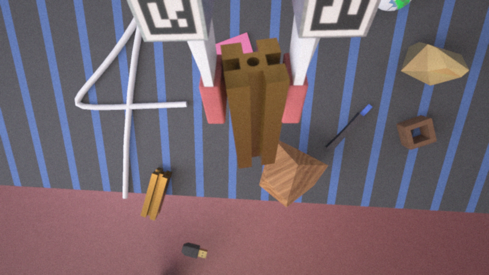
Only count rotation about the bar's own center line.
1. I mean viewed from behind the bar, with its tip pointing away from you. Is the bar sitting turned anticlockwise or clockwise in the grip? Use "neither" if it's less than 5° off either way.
anticlockwise
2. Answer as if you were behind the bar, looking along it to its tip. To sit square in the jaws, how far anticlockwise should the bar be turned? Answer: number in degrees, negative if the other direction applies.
-9
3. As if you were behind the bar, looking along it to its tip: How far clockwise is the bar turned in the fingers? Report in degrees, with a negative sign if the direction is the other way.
-9
